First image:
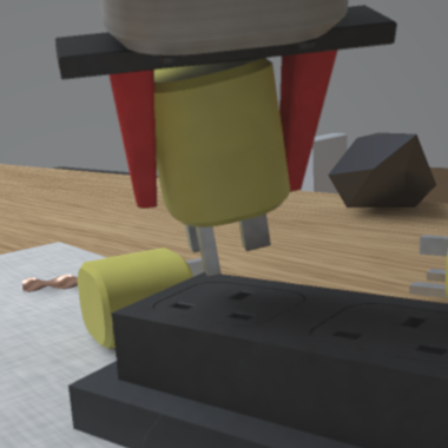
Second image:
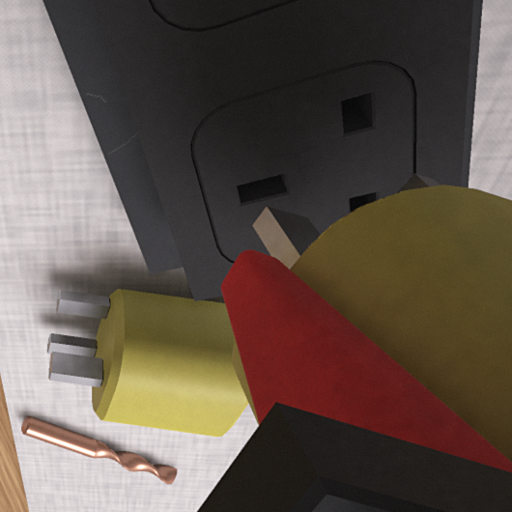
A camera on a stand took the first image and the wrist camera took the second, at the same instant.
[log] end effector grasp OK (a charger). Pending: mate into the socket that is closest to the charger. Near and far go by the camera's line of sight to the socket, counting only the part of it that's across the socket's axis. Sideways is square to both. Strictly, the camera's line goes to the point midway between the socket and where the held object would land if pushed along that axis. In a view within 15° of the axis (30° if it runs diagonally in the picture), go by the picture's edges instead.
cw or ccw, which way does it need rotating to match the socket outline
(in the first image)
ccw
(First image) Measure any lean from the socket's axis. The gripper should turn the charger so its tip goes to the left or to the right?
So the tip goes to the left.
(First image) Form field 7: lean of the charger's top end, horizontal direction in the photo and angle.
Left, 6.1°
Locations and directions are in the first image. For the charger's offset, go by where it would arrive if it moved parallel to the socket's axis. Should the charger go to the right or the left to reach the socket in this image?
The left
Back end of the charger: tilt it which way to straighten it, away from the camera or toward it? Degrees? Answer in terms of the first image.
Away from the camera, 7.5°
